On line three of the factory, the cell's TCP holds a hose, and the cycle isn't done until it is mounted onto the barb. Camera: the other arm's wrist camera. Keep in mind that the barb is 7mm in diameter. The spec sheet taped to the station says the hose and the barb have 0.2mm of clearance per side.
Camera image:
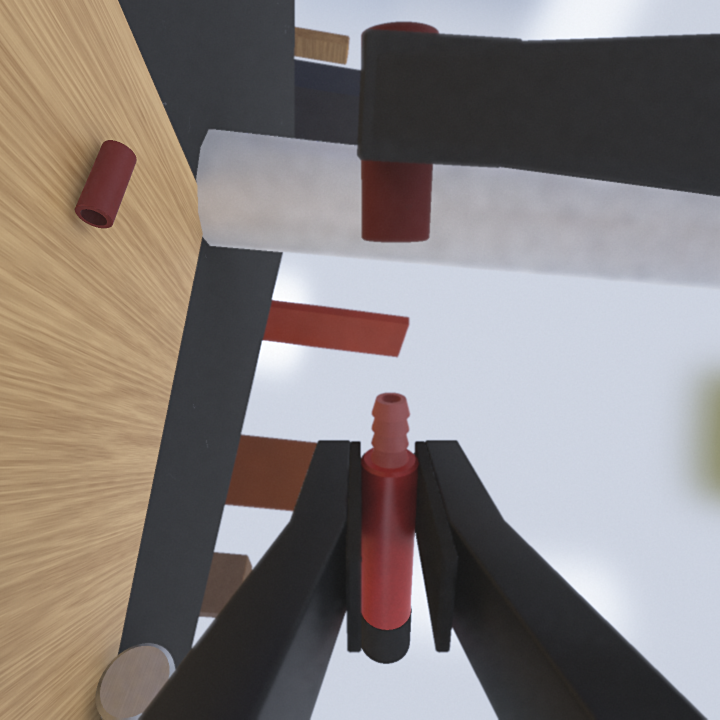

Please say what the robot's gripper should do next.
It's lined up and straight, so guide it straight on.
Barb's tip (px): [391, 398]
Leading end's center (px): [395, 239]
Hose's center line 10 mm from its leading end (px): [396, 170]
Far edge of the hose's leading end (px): [395, 236]
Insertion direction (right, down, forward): [0.00, 0.94, 0.34]
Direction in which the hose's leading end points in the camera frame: [0.00, 0.94, 0.34]
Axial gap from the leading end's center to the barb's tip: 27 mm
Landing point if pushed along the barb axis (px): [391, 398]
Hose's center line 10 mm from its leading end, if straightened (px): [397, 170]
